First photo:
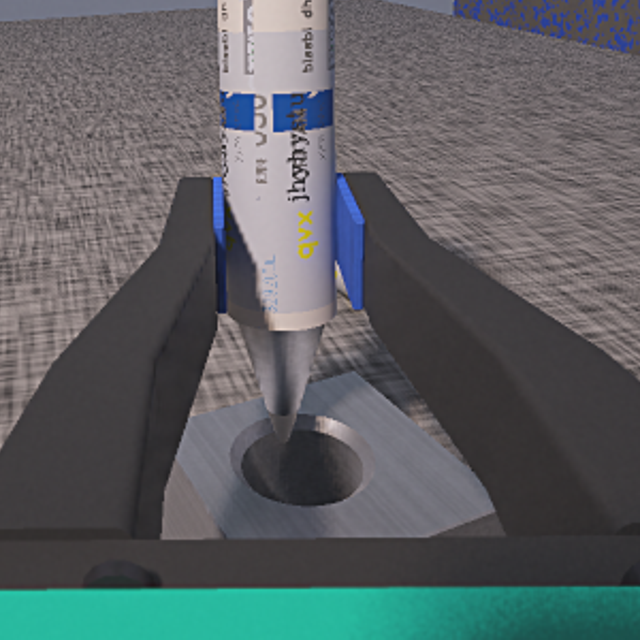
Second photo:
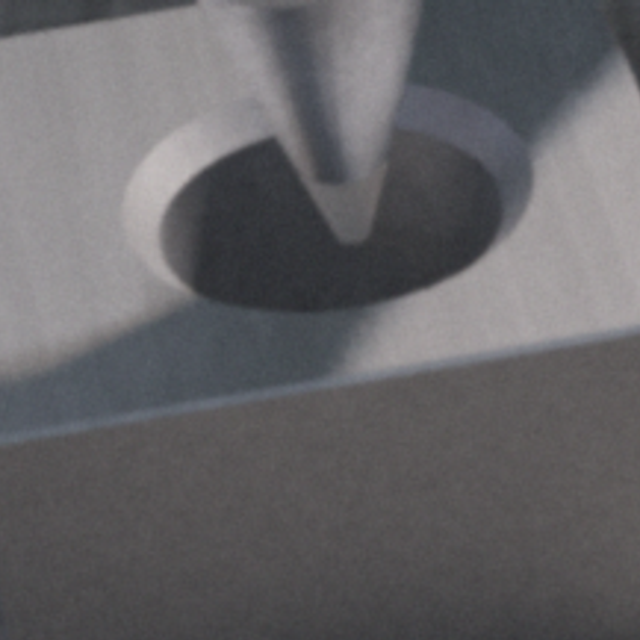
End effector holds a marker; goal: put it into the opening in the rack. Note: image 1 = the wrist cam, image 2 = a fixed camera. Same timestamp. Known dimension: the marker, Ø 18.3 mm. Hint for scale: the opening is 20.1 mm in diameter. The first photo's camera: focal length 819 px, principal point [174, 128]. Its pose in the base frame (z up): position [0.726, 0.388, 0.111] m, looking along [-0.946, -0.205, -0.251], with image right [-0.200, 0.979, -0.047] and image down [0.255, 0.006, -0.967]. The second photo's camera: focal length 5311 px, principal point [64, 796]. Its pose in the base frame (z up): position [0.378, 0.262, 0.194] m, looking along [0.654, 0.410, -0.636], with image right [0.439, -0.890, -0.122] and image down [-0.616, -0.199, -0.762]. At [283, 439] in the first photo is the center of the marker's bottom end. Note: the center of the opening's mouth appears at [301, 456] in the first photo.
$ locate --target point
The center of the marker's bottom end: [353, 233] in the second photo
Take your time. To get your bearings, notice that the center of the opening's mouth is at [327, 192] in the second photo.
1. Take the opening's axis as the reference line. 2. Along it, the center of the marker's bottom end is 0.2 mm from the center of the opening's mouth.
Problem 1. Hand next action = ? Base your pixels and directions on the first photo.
Swing the marker's rear end 6 degrees closer to the camera, pivoting on its leading end. Move the marker 3.0 mm right and 3.9 mm closer to the camera. Then slide it straight in.
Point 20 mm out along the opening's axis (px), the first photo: [300, 347]
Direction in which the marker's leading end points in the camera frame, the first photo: [0.04, 0.99, 0.15]
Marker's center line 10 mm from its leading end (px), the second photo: [332, 95]
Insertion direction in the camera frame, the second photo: [0.12, 0.76, 0.64]
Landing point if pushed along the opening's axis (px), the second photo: [353, 236]
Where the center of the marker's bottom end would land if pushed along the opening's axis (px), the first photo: [283, 440]
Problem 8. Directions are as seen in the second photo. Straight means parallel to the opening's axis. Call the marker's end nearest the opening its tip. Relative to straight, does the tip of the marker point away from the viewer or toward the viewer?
away
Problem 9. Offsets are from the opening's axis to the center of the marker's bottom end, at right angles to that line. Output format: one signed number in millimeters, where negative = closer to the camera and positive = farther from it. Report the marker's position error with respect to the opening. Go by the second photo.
-4.8
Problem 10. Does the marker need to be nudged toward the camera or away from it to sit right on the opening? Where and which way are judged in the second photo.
Away from it
